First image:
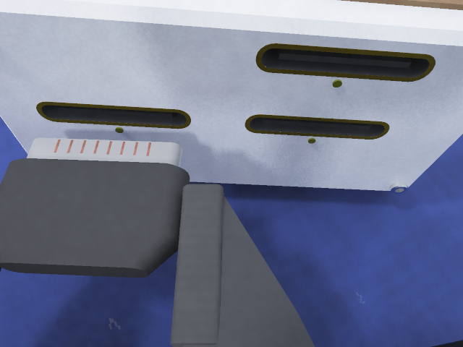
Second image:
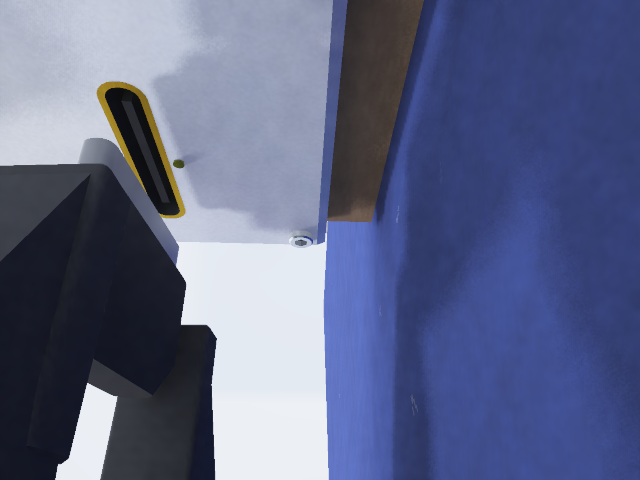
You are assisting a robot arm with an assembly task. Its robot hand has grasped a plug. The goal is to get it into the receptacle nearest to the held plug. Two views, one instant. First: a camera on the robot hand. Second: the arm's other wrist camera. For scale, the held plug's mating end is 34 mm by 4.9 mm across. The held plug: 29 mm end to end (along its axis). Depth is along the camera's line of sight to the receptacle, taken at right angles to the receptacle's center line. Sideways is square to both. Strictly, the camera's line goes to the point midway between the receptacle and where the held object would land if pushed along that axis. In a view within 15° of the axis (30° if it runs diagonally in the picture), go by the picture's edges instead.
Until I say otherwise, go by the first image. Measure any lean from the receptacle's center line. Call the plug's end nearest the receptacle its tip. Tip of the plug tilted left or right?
Right

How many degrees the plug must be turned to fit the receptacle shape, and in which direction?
5° clockwise

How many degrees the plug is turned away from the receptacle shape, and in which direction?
5° counterclockwise

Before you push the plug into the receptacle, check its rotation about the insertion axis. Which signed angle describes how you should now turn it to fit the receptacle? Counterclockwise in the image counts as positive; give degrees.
-5°
